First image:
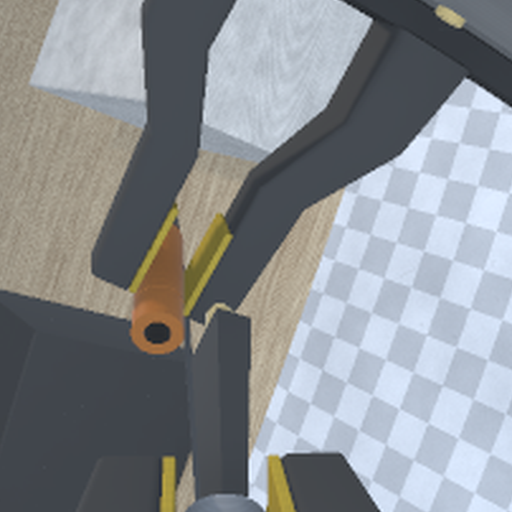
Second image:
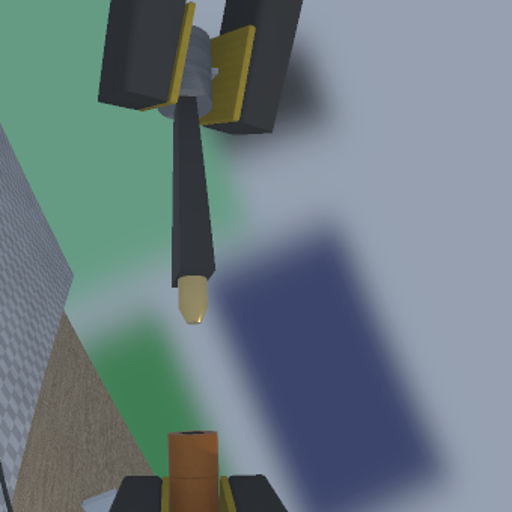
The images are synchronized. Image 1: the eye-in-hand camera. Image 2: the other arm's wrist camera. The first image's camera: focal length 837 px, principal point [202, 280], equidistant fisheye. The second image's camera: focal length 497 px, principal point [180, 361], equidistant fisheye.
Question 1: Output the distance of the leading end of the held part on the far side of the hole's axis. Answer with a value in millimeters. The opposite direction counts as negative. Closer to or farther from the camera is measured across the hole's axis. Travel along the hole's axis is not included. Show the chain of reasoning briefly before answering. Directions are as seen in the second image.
The second image: tip at [193, 323], hole at [192, 432]
The first image: tip at [219, 308], hole at [157, 333]
Let g be the gap along the axis, d the offset away from the second image's camera, and s the offset to the right in the second image
s ≈ 0.8 mm
In the second image it looks 15.5 mm out along the axis: 1.0 g + 0.09 d = 15.5
In the first image it looks -3.8 mm out along the axis: 0.61 g + 0.7 d - 0.37 s = -3.8
Solving: g = 17.3 mm, d = -20.1 mm
Final answer: -20.1

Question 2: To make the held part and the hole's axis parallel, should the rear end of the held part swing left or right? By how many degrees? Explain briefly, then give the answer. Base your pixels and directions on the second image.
Tip at [193, 323]
30 mm back along its center line: [186, 140]
If it were straight, that would be at [186, 135]
The difference has a component of 0.8 px left
At about 6.34 px/mm, that's 0.8 / 6.34 = 0.1 mm
Its rear end leans asin(0.1 / 30) = 0° that way
Final answer: 0 degrees

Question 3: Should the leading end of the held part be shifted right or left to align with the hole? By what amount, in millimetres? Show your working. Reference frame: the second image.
Tip at [193, 323], hole at [192, 432]
Gap along the axis ≈ 17.3 mm
Pushed straight in, it lands at [197, 445]
Its miss has a component of 4.7 px right
Scale that way ≈ 6.19 px/mm
Offset = 4.7 / 6.19 = 0.8 mm
Final answer: left, 0.8 mm

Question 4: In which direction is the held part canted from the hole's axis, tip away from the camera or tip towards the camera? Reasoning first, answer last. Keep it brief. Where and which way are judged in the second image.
If it were straight, the held part would be seen about 98° from end-on
It's seen about 101° from end-on
Its rear end leans 101 - 98 = 3° away from the camera, so its tip points towards the camera
Final answer: towards
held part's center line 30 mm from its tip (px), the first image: [223, 471]
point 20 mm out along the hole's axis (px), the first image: [155, 413]
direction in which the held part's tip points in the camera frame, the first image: [0.00, -0.60, 0.80]
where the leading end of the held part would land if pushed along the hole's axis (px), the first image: [215, 243]
